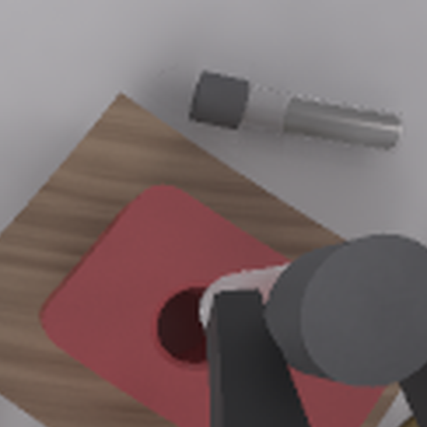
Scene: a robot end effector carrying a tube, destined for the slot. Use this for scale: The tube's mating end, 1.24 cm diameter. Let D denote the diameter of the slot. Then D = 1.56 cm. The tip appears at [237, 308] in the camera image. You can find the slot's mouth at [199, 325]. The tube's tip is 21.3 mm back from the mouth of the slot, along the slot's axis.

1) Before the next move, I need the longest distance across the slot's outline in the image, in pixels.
84
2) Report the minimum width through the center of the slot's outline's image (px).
76
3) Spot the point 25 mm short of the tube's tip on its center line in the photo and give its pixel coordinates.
[276, 310]
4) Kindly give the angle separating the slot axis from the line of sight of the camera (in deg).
12
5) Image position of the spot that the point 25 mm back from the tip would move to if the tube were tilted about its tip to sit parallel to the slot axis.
[284, 309]
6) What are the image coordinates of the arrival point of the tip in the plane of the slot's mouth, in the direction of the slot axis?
[208, 307]
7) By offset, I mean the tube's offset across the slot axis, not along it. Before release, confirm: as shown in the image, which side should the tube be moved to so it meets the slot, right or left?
Left
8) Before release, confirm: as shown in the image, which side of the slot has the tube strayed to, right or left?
Right
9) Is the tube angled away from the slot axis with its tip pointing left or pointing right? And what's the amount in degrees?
3 degrees right
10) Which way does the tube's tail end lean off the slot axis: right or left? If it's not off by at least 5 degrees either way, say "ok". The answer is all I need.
ok
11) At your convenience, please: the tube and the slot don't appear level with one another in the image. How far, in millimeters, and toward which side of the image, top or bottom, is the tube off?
Toward the top, 3.5 mm
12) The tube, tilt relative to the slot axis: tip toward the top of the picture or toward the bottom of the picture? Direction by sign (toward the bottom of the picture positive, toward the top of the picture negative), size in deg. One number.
0
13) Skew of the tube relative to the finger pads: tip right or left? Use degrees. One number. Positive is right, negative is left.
4
